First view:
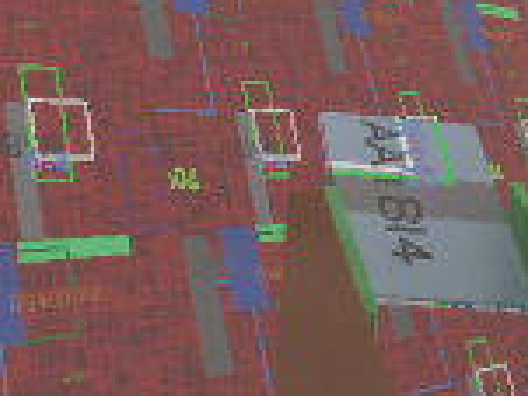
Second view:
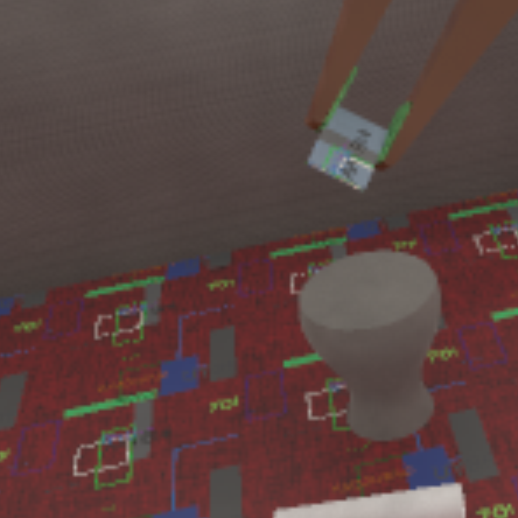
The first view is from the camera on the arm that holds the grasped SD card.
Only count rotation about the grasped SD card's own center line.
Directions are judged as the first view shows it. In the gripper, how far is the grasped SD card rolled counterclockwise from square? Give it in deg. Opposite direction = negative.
-8

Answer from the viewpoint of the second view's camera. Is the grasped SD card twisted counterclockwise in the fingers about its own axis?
yes
